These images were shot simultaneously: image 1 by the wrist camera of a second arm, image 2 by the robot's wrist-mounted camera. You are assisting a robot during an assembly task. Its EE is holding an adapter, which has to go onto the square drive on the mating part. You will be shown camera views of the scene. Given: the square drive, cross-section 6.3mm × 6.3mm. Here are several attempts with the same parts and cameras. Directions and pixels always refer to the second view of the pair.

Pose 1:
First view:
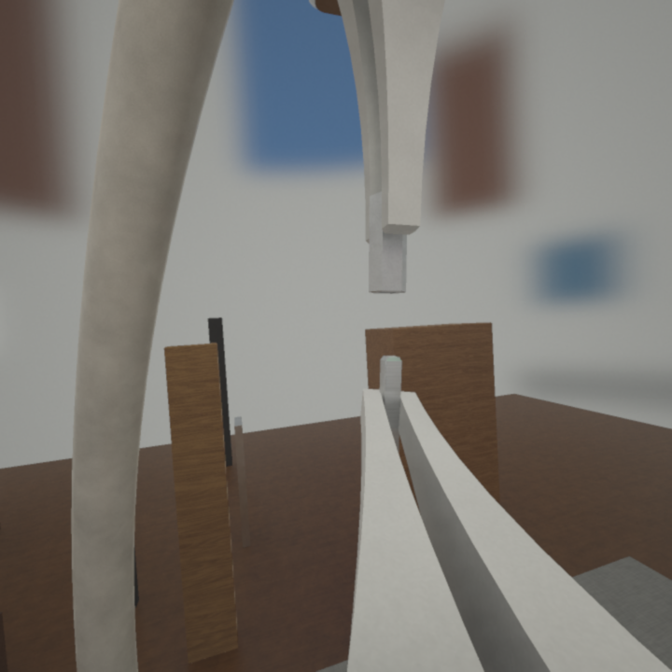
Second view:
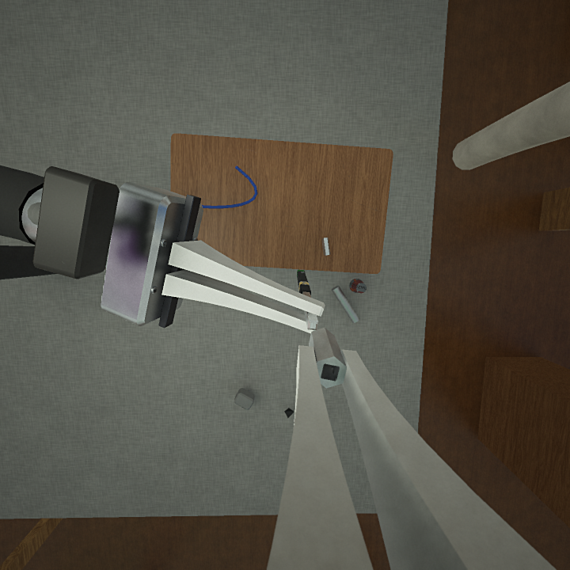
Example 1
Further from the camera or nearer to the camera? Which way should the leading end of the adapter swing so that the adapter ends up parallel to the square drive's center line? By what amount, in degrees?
2 deg nearer
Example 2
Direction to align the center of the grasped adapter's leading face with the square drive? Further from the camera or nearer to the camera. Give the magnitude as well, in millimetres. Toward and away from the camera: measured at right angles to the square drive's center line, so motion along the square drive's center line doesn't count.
0 mm
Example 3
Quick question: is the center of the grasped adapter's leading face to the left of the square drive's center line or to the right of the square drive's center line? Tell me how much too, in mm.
3 mm right
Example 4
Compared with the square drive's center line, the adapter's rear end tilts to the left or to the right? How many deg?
0 deg
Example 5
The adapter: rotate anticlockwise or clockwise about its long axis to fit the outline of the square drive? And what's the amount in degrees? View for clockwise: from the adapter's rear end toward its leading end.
6 deg anticlockwise
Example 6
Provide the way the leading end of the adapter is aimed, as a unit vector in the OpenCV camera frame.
[0.03, -0.19, 0.98]

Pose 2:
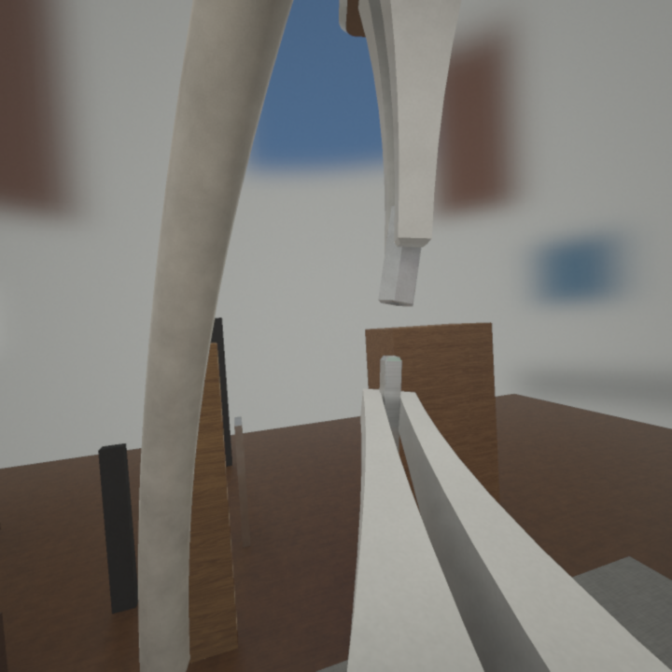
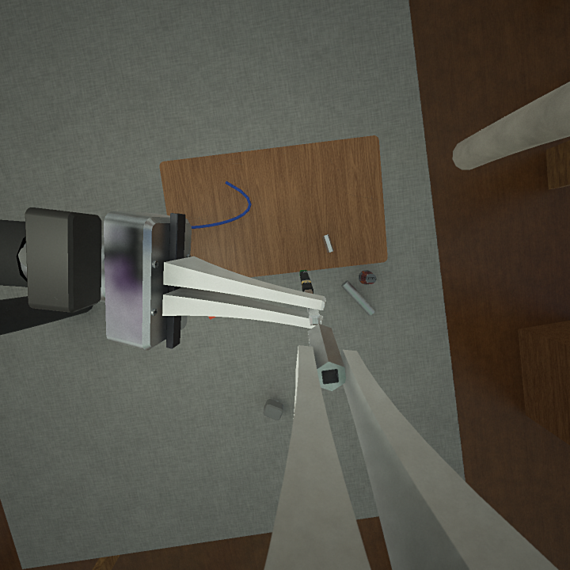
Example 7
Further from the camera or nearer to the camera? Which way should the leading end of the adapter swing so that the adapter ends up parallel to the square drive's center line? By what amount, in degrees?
7 deg further
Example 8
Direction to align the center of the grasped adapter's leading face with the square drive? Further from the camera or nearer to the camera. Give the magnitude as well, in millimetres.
2 mm nearer
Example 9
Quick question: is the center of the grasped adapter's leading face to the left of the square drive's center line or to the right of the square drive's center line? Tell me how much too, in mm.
1 mm right
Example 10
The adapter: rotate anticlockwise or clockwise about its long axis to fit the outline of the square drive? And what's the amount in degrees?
4 deg clockwise
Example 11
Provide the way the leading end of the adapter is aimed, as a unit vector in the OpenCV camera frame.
[0.00, -0.31, 0.95]

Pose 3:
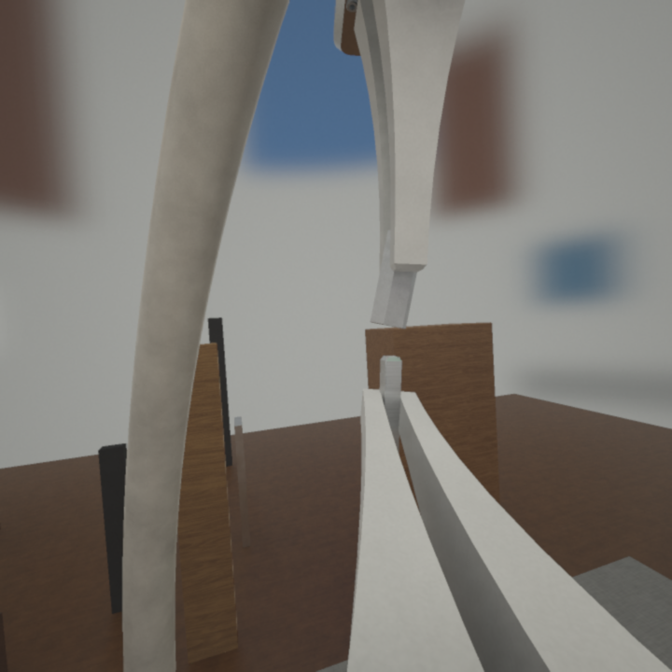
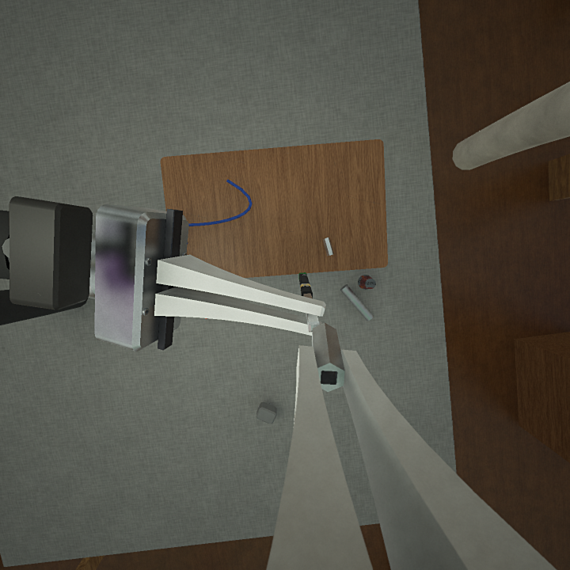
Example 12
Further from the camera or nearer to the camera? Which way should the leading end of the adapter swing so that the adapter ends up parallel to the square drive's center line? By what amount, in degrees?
8 deg further
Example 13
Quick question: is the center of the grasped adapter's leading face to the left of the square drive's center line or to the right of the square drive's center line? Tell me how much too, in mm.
4 mm right
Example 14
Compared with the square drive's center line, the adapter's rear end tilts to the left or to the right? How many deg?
5 deg left
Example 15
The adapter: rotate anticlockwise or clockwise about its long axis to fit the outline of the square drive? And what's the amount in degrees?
4 deg anticlockwise
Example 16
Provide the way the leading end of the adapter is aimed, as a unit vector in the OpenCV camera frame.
[0.07, -0.34, 0.94]

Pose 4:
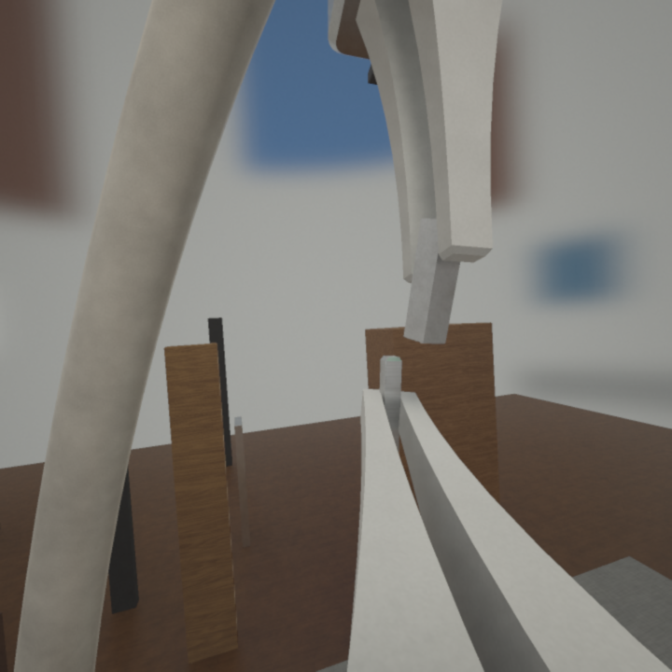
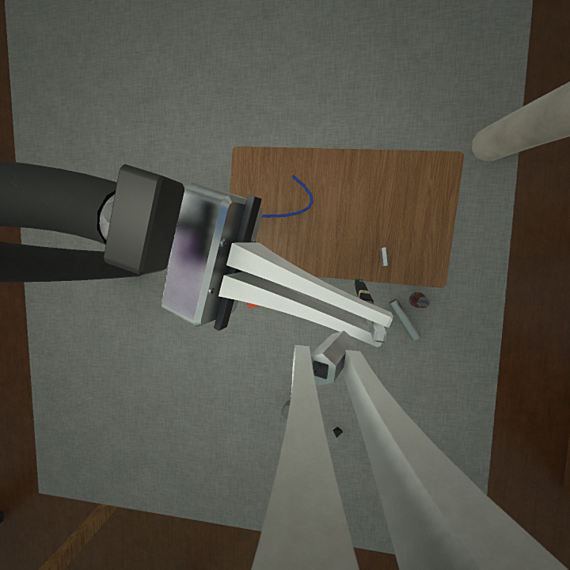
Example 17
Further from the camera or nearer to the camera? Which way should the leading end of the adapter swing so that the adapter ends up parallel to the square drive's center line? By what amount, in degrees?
5 deg nearer
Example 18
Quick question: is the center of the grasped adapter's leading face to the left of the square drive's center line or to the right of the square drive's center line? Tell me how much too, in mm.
20 mm left
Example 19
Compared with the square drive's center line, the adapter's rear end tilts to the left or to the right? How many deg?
15 deg left
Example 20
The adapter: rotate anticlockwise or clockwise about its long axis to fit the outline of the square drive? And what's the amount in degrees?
0 deg
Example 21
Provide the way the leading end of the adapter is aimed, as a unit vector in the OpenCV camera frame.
[0.44, -0.13, 0.89]
